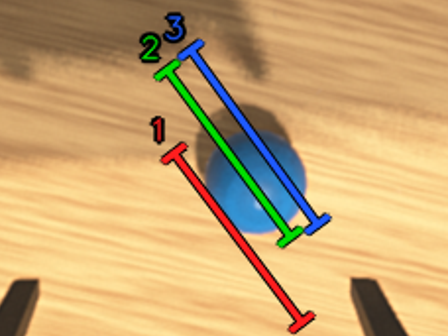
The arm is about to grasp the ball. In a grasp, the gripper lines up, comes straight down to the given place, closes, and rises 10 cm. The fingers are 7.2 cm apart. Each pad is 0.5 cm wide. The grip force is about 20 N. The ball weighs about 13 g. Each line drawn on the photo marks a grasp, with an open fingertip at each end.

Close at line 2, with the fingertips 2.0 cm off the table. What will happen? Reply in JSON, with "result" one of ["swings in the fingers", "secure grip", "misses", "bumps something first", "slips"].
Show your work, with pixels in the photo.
Open fingertips: (167, 70) and (290, 236)
Way in: clear.
The fingers overlap it by 1.5 cm from their tips.
Width at the pads: 3.3 cm
Once gripped, the pads press on it about 10° from head-on.
Weight: about 13 g
Center of mass: (255, 181), 0.1 cm horizontally from the middle of where it's gripped
The pads can hold that.
Answer: {"result": "secure grip"}
